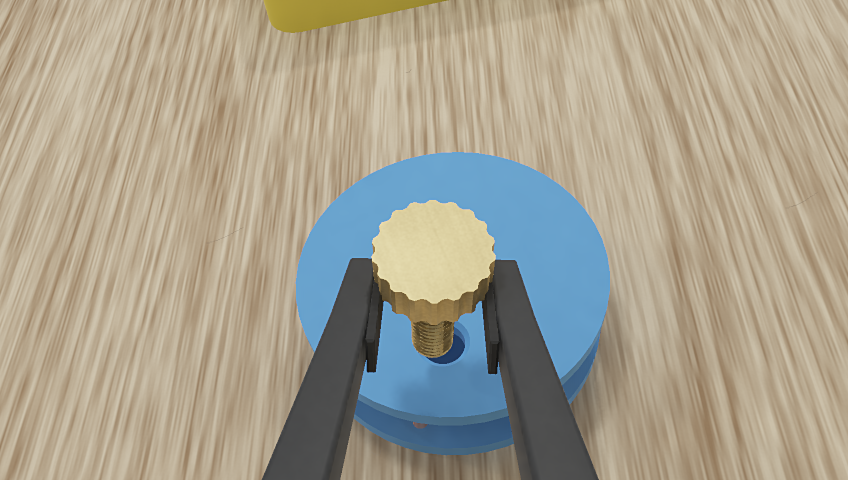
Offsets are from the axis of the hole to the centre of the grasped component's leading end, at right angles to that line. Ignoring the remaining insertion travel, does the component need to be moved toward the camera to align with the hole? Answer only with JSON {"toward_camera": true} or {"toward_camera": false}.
{"toward_camera": false}

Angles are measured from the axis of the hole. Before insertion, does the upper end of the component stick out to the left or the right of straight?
right

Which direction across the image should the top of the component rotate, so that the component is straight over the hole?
Left

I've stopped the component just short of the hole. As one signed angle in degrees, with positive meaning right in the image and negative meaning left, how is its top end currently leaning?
4°

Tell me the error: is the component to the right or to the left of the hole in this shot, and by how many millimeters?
To the left, 2.9 millimeters
